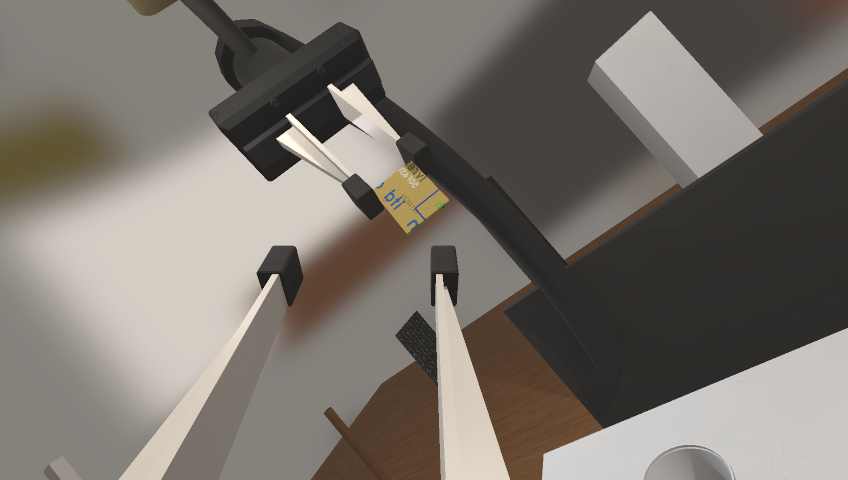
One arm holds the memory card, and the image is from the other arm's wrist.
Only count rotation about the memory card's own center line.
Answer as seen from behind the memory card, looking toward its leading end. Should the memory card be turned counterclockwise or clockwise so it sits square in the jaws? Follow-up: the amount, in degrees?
Counterclockwise, 5°

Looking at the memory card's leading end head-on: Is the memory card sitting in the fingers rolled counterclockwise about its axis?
Yes
